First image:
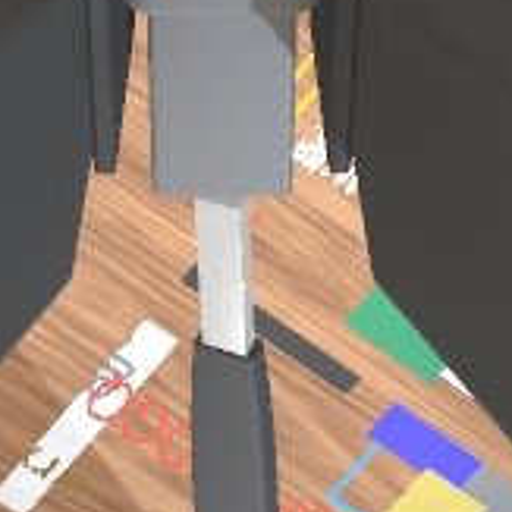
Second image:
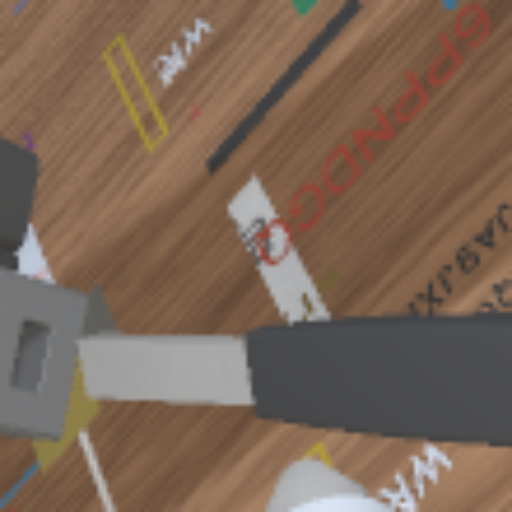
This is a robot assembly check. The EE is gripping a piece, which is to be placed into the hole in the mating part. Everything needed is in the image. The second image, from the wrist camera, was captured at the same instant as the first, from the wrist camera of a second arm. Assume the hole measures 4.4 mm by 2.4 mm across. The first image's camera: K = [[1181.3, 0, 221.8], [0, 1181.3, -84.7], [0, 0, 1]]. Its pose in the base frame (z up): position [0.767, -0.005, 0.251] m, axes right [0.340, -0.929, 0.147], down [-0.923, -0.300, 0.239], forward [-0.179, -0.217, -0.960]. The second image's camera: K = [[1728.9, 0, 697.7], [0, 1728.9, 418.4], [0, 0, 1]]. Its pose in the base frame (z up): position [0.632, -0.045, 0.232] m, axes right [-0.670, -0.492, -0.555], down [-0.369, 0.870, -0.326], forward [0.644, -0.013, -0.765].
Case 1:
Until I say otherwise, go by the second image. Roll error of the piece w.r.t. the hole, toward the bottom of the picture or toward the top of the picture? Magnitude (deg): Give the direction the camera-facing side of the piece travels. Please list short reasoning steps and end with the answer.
Across its tip, its midline runs from (87, 336) to (97, 394)
Matched to the hole, that would run from (97, 336) to (87, 395)
So it's rolled about 24° toward the bottom of the picture
Answer: Down, 24°

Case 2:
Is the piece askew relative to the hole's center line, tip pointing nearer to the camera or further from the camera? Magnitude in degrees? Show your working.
Tip at (92, 365)
30 mm back along its center line: (480, 378)
If it were straight, that would be at (476, 398)
The difference has a component of 1.9 px further from the camera
At about 10.37 px/mm, that's 1.9 / 10.37 = 0.2 mm
Its rear end leans asin(0.2 / 30) = 0° that way
Answer: 0°

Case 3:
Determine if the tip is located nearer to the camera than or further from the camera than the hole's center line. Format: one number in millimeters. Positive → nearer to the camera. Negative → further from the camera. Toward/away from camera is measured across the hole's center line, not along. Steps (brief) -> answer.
The second image: tip at (92, 365), hole at (31, 356)
The first image: tip at (221, 197), hole at (222, 166)
Let g be the gap along the axis, d the offset away from the second image's camera, and s the offset downward in the second image
s ≈ 0.3 mm
In the second image it looks 3.6 mm out along the axis: 0.66 g + 0.75 d = 3.6
In the first image it looks 2.4 mm out along the axis: 0.82 g - 0.57 d - 0.08 s = 2.4
Solving: g = 3.9 mm, d = 1.4 mm
Answer: -1.4

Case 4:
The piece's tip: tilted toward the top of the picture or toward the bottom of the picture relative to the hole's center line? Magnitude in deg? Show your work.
Tip at (92, 365)
30 mm back along its center line: (480, 378)
If it were straight, that would be at (476, 398)
The difference has a component of 20.5 px toward the top of the picture
At about 17.86 px/mm, that's 20.5 / 17.86 = 1.1 mm
Its rear end leans asin(1.1 / 30) = 2° that way, so its tip points toward the bottom of the picture
Answer: Down, 2°
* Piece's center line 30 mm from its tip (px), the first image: (234, 482)
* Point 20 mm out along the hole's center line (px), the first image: (222, 372)
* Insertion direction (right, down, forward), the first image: [0.00, -0.92, -0.39]
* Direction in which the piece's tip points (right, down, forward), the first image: [-0.04, -0.92, -0.39]
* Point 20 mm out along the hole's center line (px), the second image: (269, 376)
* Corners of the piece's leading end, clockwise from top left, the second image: (76, 339), (98, 333), (107, 391), (86, 398)
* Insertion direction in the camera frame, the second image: [-0.88, -0.08, 0.47]
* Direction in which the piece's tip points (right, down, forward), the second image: [-0.89, -0.04, 0.46]
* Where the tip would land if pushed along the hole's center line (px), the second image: (49, 361)
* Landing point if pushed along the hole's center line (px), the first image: (221, 154)

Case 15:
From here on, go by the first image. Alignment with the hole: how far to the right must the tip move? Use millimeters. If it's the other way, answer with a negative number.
0.1

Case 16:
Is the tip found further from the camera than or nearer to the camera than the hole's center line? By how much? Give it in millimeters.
Further, 1.4 mm

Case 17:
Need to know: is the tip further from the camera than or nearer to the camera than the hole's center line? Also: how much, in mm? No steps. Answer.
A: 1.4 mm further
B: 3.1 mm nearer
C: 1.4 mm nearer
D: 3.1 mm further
A
